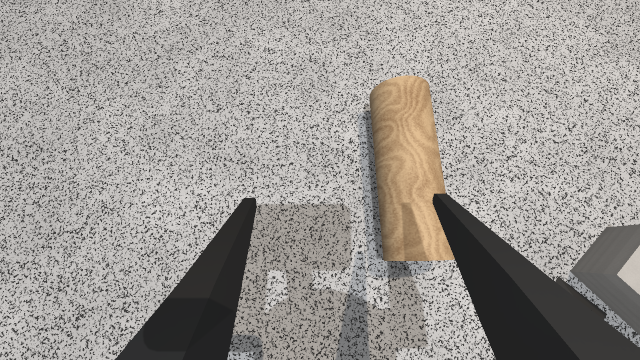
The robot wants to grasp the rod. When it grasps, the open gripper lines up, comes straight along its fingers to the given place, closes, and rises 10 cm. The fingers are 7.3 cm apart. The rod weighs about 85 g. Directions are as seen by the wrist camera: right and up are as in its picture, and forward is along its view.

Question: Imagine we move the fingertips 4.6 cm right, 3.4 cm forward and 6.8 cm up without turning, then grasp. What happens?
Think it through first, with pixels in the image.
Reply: Open fingertips: (356, 70) and (491, 67)
Their height above the table: 6.2 cm
Way in: clear.
Between the pads: nothing. They close 2.6 cm to the side of it.
Answer: The fingers miss it, and close on air.
